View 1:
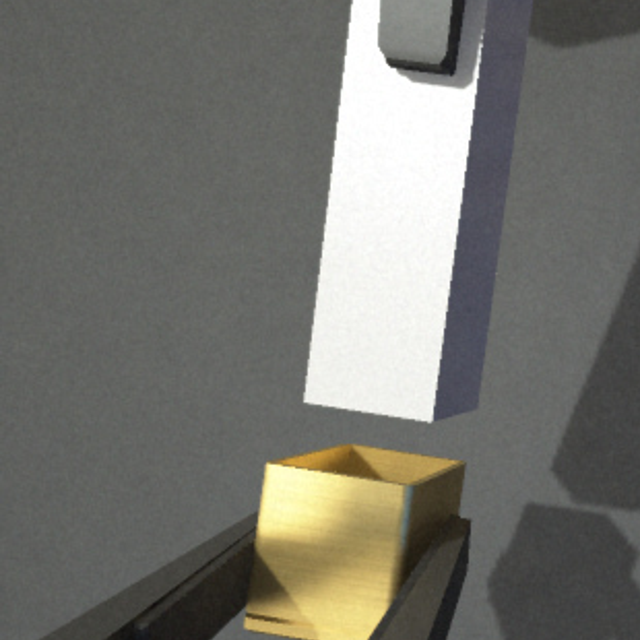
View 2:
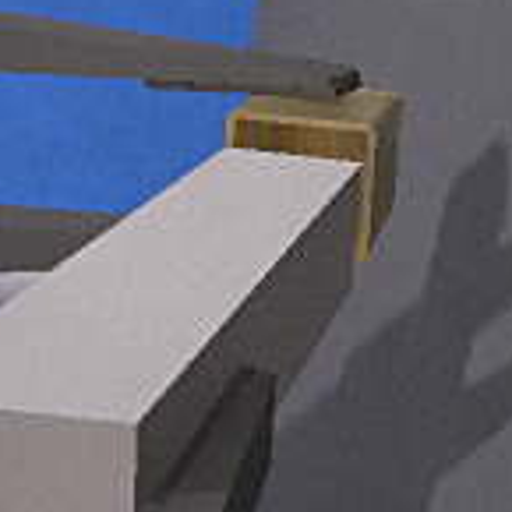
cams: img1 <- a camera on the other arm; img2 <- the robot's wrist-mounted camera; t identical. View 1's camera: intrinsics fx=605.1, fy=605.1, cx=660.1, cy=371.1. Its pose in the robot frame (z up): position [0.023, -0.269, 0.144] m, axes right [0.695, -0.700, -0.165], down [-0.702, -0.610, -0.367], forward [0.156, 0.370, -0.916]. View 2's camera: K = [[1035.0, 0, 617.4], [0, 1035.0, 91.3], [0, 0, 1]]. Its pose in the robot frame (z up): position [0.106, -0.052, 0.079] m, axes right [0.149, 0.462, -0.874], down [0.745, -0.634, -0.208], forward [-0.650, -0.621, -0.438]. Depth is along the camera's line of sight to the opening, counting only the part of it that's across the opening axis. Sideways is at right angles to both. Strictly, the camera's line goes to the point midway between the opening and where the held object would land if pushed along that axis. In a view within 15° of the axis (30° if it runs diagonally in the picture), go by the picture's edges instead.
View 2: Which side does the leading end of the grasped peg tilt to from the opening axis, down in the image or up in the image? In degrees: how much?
0°
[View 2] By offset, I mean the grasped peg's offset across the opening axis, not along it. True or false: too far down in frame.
True
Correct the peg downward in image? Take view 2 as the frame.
No
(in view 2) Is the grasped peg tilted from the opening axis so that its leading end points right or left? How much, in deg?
2° right
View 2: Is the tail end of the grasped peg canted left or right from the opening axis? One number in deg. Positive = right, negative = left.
-2
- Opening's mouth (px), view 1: (376, 462)
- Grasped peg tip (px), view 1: (398, 405)
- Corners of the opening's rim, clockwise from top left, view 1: (274, 462), (350, 444), (460, 461), (408, 483)
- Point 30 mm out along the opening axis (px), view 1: (399, 300)
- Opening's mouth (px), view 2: (297, 188)
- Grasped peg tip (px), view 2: (290, 219)
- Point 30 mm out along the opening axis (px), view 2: (243, 248)
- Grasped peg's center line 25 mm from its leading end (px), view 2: (237, 276)
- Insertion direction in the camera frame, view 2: [-0.04, -0.21, 0.98]
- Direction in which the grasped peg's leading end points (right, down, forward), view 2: [-0.01, -0.20, 0.98]
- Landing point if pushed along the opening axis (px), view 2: (306, 199)
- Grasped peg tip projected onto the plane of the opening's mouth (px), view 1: (390, 462)
